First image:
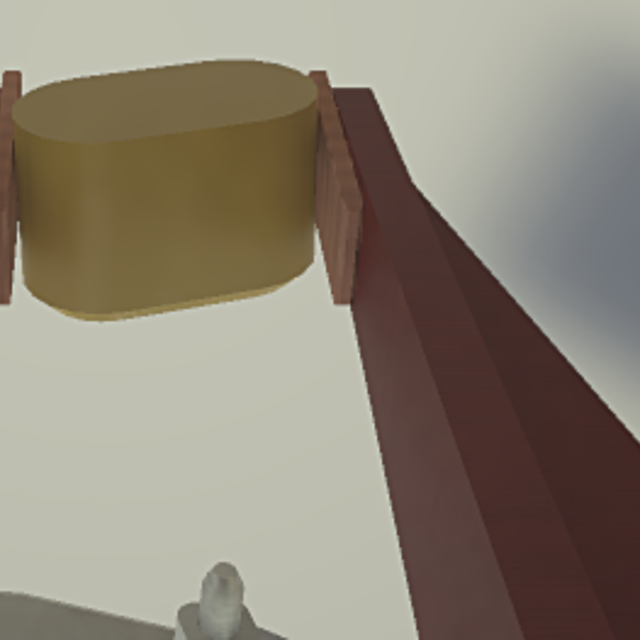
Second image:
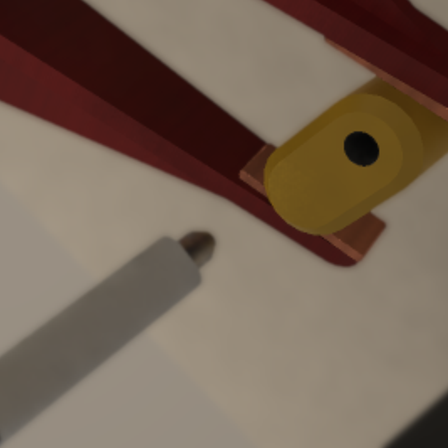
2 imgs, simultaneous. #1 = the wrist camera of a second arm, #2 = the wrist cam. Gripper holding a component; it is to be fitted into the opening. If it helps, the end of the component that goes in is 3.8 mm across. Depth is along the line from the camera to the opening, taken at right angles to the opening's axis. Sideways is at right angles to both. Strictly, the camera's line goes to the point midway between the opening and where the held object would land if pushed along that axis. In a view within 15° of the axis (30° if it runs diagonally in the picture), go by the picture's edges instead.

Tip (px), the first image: [225, 570]
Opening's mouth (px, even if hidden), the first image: [235, 269]
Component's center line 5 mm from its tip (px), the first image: [219, 615]
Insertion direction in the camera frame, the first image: [-0.04, -0.94, -0.35]
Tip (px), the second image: [208, 239]
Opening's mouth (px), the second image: [361, 148]
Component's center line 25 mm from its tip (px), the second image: [42, 367]
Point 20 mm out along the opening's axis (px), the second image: [273, 213]
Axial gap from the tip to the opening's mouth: 28.8 mm
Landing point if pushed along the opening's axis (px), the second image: [341, 144]
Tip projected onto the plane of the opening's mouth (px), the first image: [222, 283]

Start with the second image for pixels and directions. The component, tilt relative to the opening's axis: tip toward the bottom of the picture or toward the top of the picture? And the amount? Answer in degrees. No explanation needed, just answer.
Up, 2°

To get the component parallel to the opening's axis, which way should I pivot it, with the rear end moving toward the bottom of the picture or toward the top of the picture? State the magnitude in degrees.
Up, 2°

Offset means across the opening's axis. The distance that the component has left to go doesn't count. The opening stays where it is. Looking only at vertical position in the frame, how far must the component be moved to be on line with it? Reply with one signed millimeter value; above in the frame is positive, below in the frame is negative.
-1.8 mm

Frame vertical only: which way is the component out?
Toward the top

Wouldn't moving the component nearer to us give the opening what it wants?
Yes

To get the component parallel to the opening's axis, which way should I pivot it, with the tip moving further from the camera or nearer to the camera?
Further

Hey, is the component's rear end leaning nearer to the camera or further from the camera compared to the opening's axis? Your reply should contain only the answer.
Further

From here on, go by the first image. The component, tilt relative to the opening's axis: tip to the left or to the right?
Right

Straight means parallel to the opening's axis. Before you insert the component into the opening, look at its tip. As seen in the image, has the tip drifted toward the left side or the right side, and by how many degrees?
The right side, 6 degrees
